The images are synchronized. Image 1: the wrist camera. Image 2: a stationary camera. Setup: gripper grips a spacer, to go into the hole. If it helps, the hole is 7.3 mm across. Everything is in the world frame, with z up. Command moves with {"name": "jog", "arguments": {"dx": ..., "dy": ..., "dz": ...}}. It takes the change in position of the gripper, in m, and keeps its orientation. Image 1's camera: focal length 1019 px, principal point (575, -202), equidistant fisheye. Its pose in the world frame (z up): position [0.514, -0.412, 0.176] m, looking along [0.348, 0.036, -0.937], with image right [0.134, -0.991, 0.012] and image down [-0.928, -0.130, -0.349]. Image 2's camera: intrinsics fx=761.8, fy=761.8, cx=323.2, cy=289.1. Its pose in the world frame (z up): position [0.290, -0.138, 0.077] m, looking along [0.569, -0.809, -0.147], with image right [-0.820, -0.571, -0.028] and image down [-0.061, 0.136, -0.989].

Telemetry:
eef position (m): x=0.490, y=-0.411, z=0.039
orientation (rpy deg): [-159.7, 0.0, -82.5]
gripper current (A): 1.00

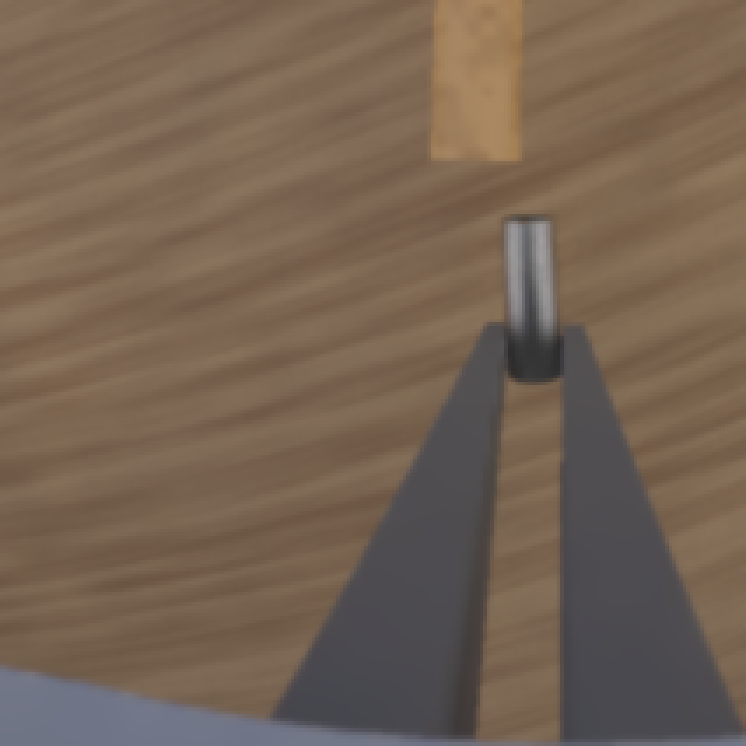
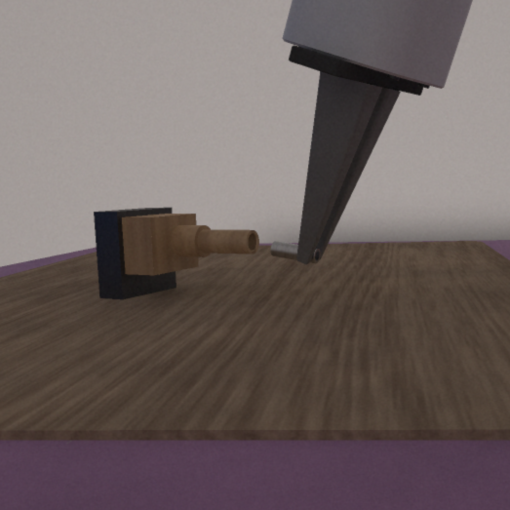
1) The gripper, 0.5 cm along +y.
{"name": "jog", "arguments": {"dx": 0.000, "dy": 0.005, "dz": 0.000}}
